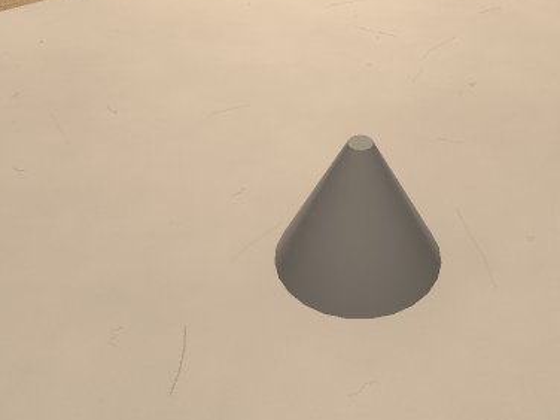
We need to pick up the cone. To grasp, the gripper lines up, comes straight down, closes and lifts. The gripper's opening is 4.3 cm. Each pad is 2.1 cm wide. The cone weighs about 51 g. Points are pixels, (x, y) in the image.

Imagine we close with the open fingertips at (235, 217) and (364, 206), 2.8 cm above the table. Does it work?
No
